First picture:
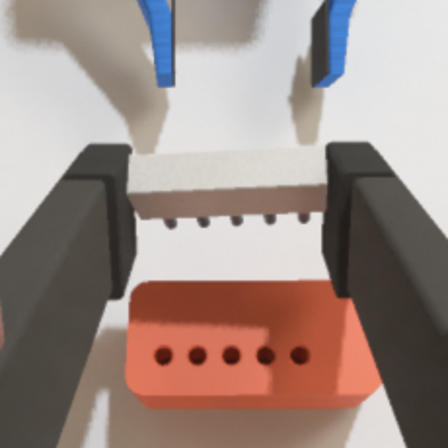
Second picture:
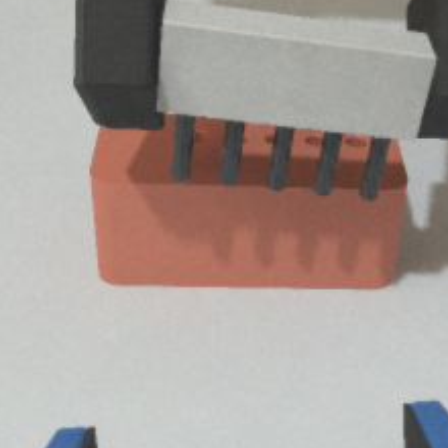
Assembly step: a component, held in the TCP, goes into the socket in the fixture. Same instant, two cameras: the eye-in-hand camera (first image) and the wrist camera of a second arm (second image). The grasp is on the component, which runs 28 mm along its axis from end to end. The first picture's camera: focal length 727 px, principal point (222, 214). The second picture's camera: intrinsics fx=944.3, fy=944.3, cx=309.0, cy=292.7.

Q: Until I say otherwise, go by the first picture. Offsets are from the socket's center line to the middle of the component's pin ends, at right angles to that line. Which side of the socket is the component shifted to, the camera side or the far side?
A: The far side, 30.9 mm.
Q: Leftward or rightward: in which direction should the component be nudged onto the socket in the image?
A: Leftward
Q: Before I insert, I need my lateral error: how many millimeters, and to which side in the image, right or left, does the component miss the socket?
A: 0.9 mm, right
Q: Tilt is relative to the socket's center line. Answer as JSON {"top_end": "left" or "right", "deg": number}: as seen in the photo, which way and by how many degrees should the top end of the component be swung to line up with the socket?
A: {"top_end": "right", "deg": 5}
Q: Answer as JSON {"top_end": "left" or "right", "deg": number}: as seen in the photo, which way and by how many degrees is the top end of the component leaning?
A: {"top_end": "left", "deg": 5}
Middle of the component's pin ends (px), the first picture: (237, 220)
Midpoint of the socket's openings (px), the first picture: (231, 355)
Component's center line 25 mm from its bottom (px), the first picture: (226, 176)
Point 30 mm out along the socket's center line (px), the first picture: (231, 324)
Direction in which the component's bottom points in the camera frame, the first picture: [0.10, 0.38, 0.92]
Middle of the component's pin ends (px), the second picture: (275, 186)
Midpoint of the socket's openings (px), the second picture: (276, 138)
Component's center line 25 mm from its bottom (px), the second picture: (298, 47)
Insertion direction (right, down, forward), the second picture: [-0.07, 0.79, 0.62]
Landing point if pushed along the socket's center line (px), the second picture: (273, 225)
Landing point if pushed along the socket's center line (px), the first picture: (236, 232)
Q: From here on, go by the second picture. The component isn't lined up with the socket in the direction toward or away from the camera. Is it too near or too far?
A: Too near
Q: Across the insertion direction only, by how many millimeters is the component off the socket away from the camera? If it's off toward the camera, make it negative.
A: -31.0 mm
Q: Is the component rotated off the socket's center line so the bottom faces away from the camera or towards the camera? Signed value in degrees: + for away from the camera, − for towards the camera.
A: 0
